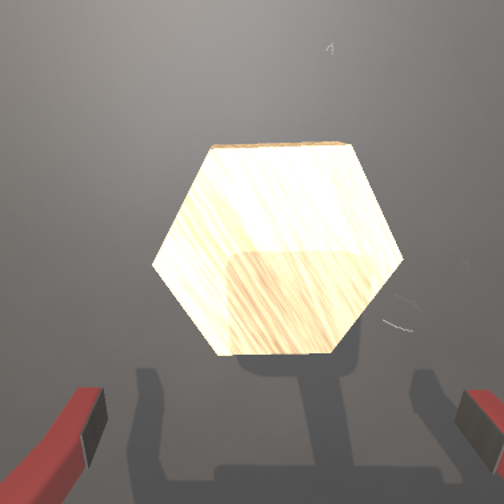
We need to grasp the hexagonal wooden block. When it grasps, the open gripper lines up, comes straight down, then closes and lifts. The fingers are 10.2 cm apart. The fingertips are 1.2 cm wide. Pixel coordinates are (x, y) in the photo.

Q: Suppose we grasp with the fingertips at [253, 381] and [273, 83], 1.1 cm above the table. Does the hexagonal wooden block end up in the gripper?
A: Yes
